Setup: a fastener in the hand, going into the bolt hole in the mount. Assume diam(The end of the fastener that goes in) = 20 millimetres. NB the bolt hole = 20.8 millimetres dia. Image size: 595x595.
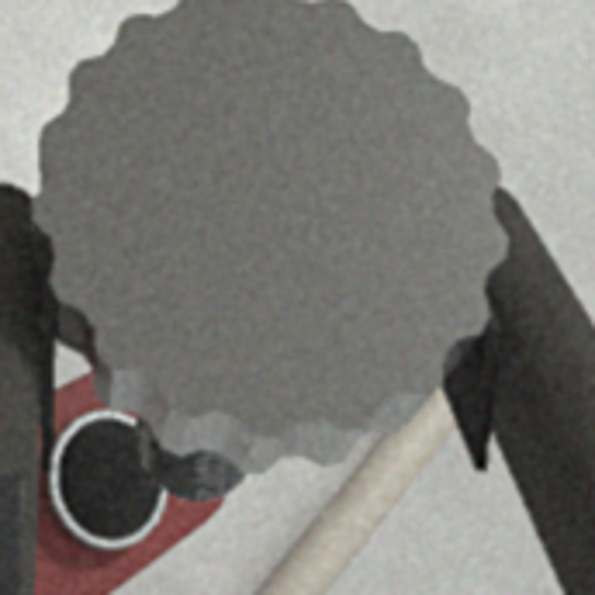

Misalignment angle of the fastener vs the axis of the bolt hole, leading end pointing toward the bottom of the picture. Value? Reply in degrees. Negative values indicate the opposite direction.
11
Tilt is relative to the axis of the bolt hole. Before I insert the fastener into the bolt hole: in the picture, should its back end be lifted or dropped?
Dropped
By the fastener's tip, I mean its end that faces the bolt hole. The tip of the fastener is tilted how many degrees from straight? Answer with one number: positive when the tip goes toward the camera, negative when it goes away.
-18°
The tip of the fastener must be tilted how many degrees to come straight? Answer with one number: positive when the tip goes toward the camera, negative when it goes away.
+18°
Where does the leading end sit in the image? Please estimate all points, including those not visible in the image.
(195, 438)
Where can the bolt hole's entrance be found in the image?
(110, 477)
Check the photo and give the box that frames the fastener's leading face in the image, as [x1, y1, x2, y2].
[139, 380, 251, 498]
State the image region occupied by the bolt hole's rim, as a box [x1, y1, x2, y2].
[56, 417, 162, 540]
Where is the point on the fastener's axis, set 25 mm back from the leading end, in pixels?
(207, 397)
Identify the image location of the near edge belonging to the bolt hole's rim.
(59, 494)
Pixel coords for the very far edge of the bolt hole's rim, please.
(159, 461)
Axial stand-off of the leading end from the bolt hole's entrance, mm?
38 mm
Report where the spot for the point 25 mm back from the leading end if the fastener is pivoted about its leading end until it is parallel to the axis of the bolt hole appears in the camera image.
(265, 415)
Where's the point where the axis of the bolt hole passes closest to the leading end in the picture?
(196, 450)
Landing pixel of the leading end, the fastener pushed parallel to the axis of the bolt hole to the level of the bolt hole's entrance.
(110, 467)
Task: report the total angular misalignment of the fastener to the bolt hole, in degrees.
21 degrees
